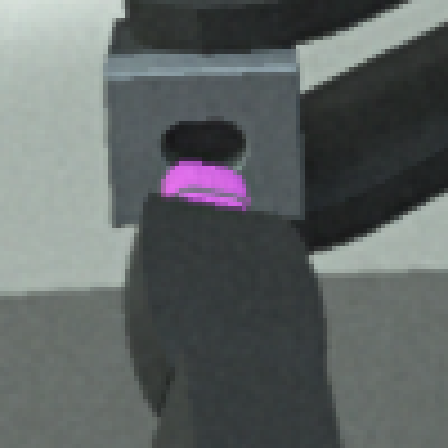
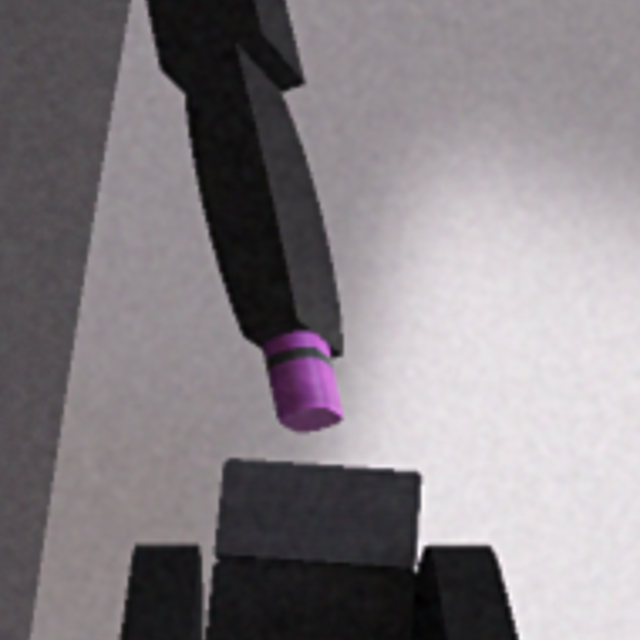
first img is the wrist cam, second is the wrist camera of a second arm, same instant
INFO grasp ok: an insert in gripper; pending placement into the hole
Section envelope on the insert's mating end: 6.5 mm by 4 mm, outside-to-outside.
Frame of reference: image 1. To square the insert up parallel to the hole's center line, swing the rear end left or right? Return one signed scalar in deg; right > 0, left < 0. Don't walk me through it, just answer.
-4.8
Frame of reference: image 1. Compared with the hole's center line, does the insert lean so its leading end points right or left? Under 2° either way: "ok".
left
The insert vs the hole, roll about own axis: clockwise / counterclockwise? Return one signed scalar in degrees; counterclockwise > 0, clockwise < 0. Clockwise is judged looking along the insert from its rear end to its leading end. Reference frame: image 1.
-16.4
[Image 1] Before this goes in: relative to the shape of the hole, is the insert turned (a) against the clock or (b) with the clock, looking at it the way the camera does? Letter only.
b
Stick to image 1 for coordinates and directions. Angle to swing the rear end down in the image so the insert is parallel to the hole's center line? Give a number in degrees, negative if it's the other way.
-16.3
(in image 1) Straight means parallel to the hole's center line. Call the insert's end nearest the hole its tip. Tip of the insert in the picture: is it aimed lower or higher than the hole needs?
higher
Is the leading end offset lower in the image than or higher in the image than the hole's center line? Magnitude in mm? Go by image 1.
lower, 1.6 mm
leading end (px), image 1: (204, 186)
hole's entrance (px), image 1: (203, 148)
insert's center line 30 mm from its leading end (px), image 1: (241, 422)
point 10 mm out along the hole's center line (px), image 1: (203, 181)
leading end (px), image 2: (311, 420)
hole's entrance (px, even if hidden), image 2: (327, 497)
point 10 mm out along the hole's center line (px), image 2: (338, 364)
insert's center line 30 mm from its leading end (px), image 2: (230, 56)
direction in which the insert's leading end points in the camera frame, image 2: [0.20, 0.96, -0.22]
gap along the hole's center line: 5.6 mm
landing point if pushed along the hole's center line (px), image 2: (304, 496)
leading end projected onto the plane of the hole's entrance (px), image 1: (204, 167)
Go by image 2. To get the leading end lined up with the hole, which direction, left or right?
right
